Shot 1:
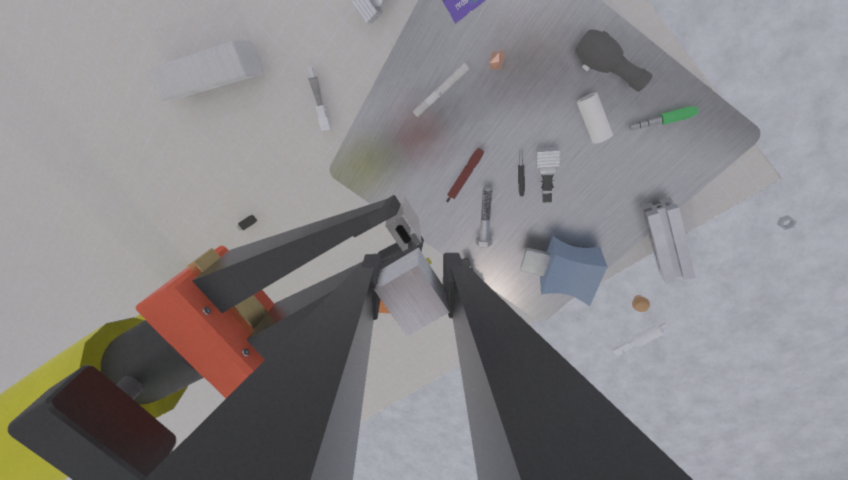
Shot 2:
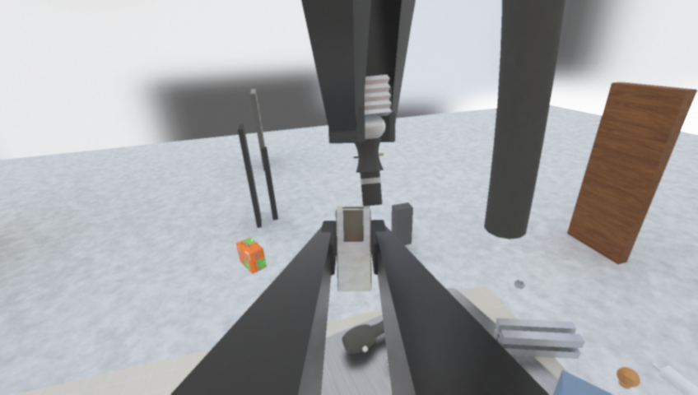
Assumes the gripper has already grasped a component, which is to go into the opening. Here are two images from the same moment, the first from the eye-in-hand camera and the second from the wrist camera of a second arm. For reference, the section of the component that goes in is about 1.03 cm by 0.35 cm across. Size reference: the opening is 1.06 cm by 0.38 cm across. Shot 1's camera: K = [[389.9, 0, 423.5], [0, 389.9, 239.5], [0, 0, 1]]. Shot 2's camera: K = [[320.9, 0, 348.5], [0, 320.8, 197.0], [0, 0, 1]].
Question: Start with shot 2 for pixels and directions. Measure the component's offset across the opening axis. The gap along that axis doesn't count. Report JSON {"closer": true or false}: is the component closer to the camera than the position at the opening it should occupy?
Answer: {"closer": false}
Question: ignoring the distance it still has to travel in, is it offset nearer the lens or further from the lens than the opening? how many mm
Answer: further from the lens, 1 mm
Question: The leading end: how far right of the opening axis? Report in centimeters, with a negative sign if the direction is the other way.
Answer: +1.0
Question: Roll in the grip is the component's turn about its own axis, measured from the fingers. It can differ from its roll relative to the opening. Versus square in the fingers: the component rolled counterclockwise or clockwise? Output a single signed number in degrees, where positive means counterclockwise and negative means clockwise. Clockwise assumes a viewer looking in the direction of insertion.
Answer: +32
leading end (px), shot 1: (415, 249)
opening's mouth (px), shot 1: (403, 234)
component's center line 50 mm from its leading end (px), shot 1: (413, 288)
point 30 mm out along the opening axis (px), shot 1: (402, 256)
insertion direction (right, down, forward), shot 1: [-0.04, -0.34, 0.94]
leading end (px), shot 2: (372, 205)
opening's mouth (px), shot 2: (353, 207)
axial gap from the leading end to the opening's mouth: 0.1 cm
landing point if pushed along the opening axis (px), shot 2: (372, 207)
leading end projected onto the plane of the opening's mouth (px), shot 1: (415, 249)
